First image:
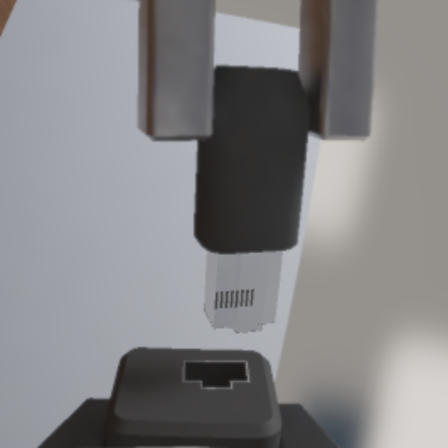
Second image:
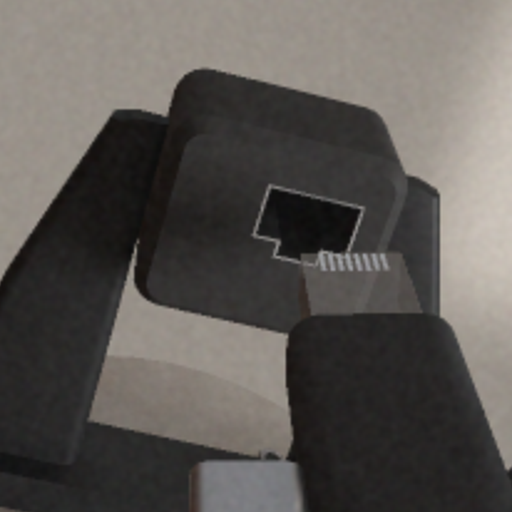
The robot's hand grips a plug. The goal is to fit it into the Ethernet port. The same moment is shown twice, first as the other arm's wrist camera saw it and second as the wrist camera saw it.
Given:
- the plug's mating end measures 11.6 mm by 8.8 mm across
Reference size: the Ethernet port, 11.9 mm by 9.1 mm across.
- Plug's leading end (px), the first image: [239, 317]
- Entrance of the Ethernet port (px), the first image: [215, 371]
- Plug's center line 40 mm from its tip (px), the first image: [255, 94]
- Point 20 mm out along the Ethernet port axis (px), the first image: [220, 275]
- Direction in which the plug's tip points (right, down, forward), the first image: [-0.04, 0.94, 0.35]
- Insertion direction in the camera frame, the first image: [-0.02, 0.95, 0.32]
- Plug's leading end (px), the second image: [349, 276]
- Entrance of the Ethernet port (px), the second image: [308, 221]
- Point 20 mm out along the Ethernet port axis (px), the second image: [325, 310]
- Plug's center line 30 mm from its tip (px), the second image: [394, 460]
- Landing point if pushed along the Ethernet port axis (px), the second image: [337, 227]
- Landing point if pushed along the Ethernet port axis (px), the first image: [235, 371]
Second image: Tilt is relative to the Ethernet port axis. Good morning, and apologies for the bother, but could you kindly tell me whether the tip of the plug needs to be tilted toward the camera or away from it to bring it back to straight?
Away
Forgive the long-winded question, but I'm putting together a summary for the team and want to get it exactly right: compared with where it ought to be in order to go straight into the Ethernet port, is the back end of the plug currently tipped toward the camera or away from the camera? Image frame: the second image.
Away
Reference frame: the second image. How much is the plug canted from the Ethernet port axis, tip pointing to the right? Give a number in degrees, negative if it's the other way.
-0.2
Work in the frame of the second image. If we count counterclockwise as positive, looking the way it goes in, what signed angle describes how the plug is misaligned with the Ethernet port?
14.9°
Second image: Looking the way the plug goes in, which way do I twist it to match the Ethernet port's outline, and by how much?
Clockwise, 14.9°
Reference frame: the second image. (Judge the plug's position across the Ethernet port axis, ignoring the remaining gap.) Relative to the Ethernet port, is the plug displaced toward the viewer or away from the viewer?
Away from the viewer
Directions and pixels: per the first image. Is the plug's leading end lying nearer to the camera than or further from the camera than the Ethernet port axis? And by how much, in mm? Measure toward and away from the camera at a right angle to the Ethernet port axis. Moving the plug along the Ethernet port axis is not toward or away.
Further, 0.4 mm
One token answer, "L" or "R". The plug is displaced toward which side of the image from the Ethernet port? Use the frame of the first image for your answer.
R
